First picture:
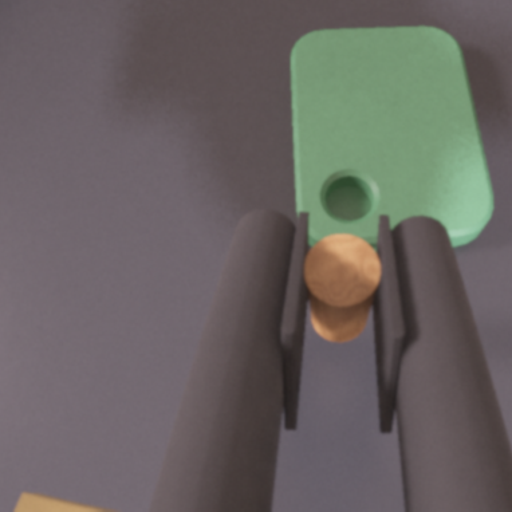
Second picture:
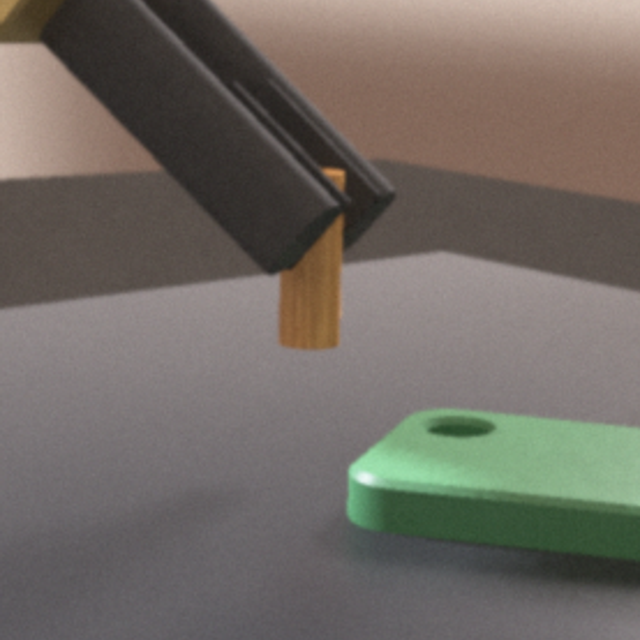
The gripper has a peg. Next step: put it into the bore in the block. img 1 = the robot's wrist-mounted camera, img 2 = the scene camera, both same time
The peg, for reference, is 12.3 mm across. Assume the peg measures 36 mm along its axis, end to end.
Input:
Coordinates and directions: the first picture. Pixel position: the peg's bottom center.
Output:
(339, 314)

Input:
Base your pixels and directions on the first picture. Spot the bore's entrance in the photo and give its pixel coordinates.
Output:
(349, 195)

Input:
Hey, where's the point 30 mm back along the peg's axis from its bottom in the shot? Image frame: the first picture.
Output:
(341, 279)

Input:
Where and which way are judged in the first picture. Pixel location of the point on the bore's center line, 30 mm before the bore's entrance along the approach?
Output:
(355, 140)

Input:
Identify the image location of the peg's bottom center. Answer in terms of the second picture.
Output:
(309, 343)

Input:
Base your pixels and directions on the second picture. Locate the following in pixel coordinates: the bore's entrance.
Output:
(458, 426)

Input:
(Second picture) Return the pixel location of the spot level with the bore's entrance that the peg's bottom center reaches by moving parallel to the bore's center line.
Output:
(308, 403)

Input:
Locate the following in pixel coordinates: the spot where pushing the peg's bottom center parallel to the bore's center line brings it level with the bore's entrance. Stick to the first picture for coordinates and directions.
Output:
(338, 325)

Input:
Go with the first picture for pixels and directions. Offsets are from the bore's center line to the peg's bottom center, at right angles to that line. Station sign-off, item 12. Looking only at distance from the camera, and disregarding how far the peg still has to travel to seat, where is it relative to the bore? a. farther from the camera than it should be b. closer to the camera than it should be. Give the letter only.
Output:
b

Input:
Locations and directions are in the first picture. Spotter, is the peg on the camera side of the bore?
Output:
Yes

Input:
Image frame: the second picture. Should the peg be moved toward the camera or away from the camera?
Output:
toward the camera

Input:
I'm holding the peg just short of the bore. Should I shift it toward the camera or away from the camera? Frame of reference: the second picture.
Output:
I should shift it toward the camera.

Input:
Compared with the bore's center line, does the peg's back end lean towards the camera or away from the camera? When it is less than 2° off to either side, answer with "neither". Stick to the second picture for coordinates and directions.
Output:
neither

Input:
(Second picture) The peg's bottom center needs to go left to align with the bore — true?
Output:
no

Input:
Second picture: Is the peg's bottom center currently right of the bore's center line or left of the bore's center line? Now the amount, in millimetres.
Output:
left, 30.5 mm
